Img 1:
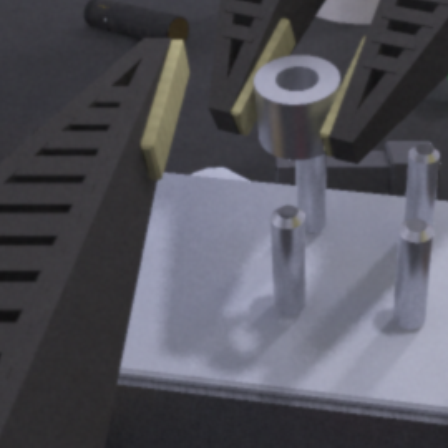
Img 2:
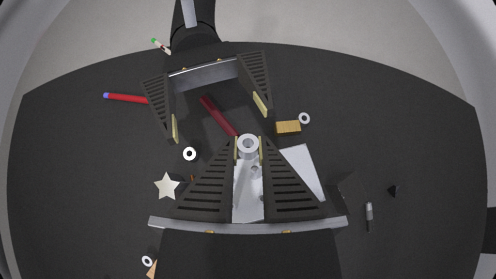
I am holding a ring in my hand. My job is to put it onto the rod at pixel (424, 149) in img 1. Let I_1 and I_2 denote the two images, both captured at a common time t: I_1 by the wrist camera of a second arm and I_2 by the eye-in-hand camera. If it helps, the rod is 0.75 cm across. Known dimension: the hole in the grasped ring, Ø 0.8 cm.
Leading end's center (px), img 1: (300, 134)
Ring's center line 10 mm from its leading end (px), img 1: (297, 91)
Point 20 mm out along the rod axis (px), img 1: (430, 77)
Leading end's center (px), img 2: (247, 151)
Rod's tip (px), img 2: (230, 206)
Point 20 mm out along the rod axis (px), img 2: (228, 204)
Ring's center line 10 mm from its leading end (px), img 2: (248, 144)
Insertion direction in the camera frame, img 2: [0.00, 0.44, 0.90]
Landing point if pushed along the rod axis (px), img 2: (247, 162)
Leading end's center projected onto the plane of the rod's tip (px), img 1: (301, 238)
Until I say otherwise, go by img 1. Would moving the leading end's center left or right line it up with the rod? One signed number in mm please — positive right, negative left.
26
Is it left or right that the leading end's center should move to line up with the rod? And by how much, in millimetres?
26 mm right
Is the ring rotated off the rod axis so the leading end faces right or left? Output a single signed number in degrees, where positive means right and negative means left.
2
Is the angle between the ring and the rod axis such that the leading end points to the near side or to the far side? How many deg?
4° to the far side
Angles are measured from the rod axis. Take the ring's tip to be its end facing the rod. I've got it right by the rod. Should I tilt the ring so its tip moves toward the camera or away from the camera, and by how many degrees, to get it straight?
Tip toward the camera, 4°
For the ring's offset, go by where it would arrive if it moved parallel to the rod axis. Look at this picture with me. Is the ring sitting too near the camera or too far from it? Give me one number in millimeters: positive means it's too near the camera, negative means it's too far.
+33 mm
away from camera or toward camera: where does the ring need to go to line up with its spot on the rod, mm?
away from camera, 33 mm
